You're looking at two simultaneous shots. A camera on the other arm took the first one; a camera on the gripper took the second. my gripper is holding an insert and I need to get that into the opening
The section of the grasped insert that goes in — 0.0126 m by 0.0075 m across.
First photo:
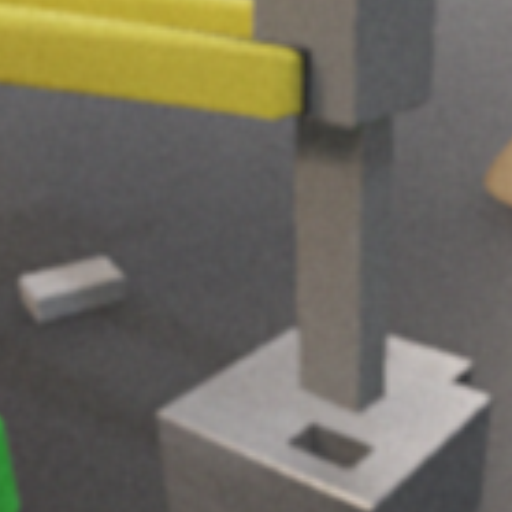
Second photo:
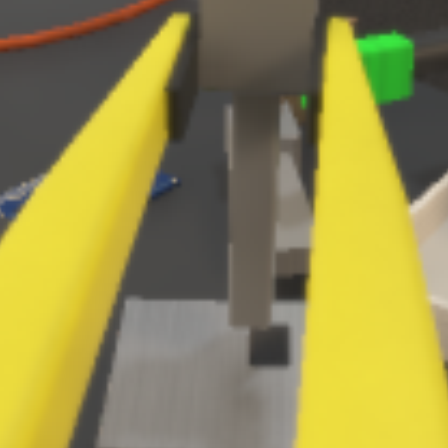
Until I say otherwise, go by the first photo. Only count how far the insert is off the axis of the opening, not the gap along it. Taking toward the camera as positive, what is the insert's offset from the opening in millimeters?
-2.9 mm
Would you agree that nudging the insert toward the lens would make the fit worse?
No
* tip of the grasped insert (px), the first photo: [342, 391]
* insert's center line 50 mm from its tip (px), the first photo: [343, 85]
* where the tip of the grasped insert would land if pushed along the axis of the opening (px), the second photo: [251, 345]
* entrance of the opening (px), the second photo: [269, 345]
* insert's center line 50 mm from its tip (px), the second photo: [258, 56]
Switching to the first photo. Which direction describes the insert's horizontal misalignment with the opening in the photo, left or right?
Right
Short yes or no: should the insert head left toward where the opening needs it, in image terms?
Yes
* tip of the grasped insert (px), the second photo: [251, 308]
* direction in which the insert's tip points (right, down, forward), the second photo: [-0.04, 0.95, 0.32]
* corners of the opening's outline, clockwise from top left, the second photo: [249, 324], [290, 324], [291, 367], [247, 366]
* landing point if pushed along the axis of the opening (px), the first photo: [342, 435]
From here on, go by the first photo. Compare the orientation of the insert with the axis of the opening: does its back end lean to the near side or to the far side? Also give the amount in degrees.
near side, 1°
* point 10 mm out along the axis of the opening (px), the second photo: [270, 302]
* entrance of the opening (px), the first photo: [330, 445]
